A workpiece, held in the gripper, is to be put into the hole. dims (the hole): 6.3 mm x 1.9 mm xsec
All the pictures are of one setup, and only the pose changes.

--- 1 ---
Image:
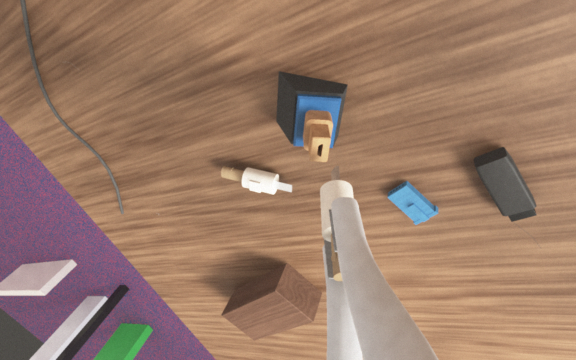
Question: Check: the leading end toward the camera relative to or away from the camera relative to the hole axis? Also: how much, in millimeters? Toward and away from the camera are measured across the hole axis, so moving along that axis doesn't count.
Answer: 4.6 mm away

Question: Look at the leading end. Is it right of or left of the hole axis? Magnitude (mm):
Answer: 4.6 mm right

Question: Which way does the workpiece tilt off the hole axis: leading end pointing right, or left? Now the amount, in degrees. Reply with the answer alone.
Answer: 4° right

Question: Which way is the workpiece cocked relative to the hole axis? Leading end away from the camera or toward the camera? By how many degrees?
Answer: 12° toward

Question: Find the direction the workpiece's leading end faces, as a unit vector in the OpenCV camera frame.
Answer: [0.02, -0.78, 0.63]

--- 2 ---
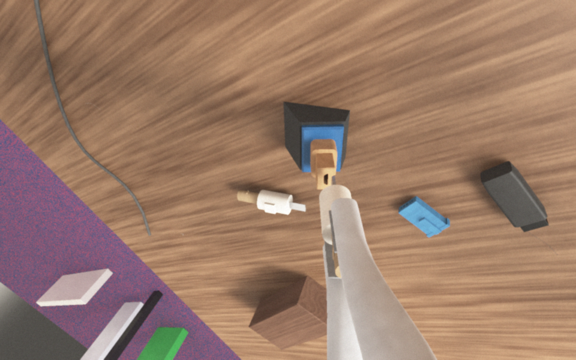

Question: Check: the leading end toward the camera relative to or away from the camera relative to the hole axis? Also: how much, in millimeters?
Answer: 3.9 mm toward

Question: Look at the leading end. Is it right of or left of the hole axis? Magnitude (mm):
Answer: 2.8 mm right

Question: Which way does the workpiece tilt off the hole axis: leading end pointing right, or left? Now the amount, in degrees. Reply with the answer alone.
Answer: 1° right

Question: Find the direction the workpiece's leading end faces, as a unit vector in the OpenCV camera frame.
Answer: [0.02, -0.63, 0.78]

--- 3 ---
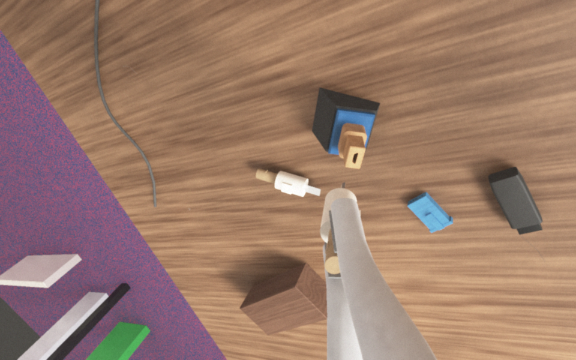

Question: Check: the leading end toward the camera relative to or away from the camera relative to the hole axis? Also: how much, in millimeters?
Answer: 3.0 mm toward

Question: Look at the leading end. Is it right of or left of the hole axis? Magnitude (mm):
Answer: 7.5 mm left

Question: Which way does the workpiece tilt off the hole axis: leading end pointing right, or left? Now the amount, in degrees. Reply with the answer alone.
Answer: 6° right

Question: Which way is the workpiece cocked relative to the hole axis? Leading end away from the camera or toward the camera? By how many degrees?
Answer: 6° away

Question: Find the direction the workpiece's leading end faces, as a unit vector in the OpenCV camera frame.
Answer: [0.18, -0.52, 0.83]

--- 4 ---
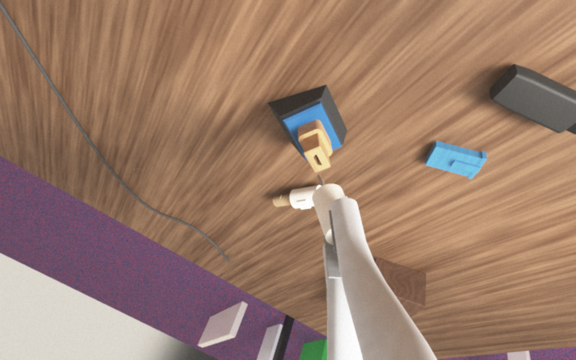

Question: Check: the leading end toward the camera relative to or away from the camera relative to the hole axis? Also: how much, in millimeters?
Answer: 1.6 mm away

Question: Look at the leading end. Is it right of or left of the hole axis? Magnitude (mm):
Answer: 0.4 mm right

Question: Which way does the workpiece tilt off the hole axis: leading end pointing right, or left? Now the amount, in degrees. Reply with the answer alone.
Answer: 10° left

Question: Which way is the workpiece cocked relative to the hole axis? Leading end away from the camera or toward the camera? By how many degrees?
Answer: 6° toward

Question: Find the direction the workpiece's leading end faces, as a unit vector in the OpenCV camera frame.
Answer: [-0.19, -0.66, 0.72]

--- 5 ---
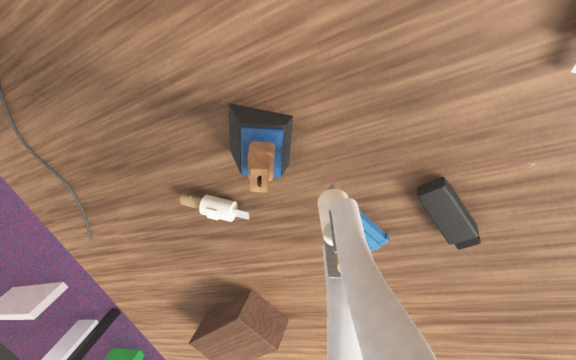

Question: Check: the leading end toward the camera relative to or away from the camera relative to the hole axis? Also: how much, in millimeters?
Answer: 3.5 mm away

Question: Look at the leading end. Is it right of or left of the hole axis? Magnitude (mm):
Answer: 29.9 mm right

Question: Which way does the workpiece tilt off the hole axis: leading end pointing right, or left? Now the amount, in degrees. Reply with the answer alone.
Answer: 1° left

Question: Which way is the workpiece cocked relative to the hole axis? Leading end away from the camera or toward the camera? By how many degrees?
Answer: 5° away

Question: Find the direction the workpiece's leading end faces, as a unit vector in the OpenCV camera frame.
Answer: [-0.01, -0.50, 0.87]

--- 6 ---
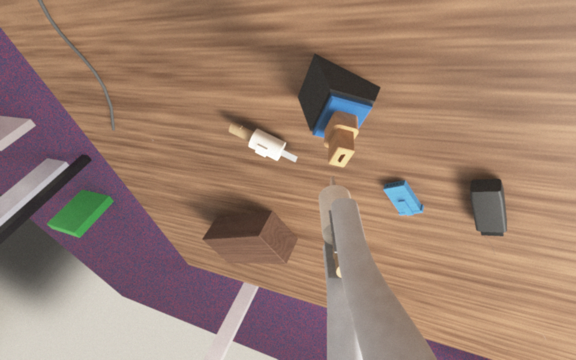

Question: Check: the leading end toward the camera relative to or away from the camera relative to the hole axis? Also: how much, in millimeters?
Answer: 0.3 mm away

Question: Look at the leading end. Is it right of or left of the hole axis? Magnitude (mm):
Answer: 4.0 mm left

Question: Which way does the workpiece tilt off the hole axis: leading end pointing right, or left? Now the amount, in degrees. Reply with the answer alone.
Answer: 6° left

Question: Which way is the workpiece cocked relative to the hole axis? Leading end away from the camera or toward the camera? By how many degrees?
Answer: 16° away

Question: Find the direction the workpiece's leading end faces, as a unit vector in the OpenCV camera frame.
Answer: [0.00, -0.62, 0.78]

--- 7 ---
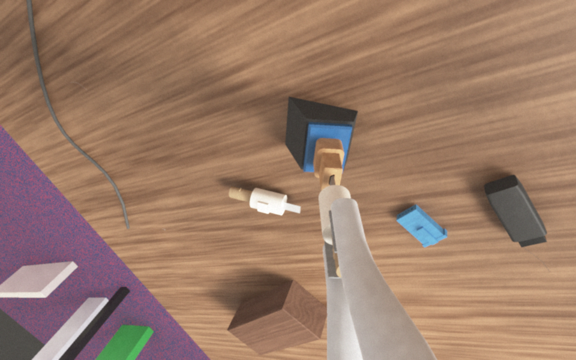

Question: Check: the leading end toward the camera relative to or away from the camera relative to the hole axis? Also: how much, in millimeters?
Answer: 0.0 mm

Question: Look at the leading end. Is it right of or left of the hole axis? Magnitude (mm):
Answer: 0.0 mm

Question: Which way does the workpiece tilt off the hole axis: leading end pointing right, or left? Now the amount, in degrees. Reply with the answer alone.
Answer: 0°

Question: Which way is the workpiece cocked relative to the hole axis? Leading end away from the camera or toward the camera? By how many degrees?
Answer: 0°

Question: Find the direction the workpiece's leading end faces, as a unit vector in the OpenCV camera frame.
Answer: [0.00, -0.62, 0.78]

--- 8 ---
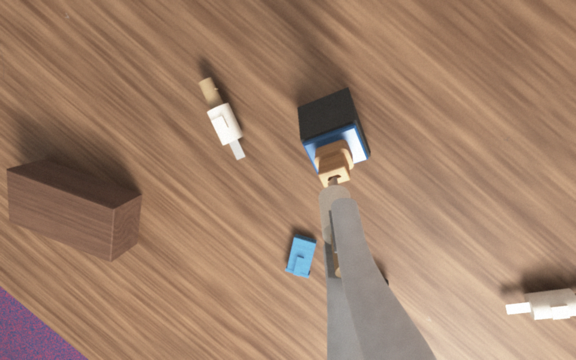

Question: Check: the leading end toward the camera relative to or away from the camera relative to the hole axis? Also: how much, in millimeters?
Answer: 1.2 mm toward

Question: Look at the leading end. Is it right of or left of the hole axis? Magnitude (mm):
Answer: 1.0 mm left

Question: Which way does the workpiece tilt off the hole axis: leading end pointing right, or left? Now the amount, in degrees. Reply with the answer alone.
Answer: 6° left

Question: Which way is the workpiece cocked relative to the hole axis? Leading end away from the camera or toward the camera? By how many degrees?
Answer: 4° toward

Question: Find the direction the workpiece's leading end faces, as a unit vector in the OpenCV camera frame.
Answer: [0.00, -0.62, 0.78]
